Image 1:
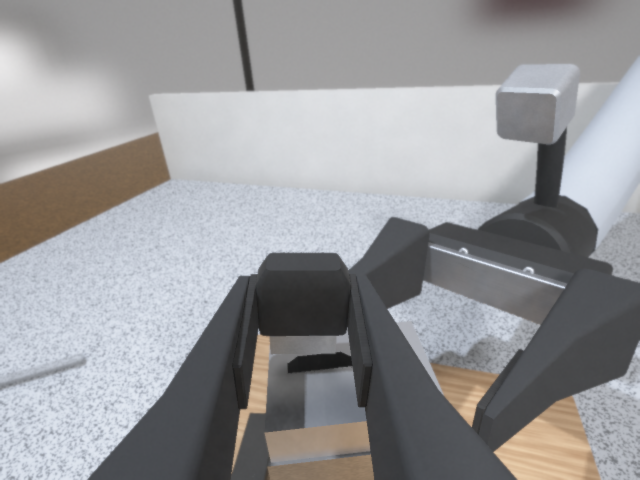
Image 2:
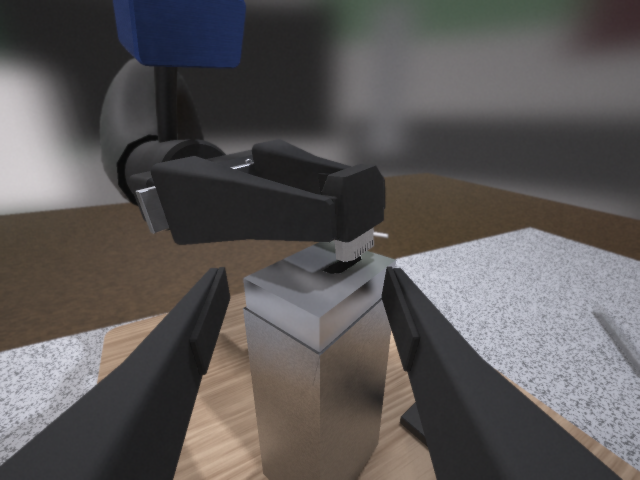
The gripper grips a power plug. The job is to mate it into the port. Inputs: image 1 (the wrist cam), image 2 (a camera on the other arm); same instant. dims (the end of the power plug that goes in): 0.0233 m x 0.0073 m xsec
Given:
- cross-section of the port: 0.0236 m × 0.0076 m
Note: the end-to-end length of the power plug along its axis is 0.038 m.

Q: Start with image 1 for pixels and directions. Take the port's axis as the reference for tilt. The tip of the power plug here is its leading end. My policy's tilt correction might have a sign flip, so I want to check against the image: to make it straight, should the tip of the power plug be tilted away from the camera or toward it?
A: The tip should be tilted toward the camera.
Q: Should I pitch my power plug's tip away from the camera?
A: No.
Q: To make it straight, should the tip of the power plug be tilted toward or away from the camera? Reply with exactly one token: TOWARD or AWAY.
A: TOWARD
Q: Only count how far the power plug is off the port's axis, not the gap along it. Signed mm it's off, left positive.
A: 6 mm
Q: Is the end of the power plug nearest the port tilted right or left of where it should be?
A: left
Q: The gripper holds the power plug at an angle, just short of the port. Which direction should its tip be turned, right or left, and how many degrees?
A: Right, 5 degrees
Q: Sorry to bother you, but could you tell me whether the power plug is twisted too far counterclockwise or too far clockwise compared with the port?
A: Clockwise
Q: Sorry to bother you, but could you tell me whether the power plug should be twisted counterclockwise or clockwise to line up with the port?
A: Counterclockwise
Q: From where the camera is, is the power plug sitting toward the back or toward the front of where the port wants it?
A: back
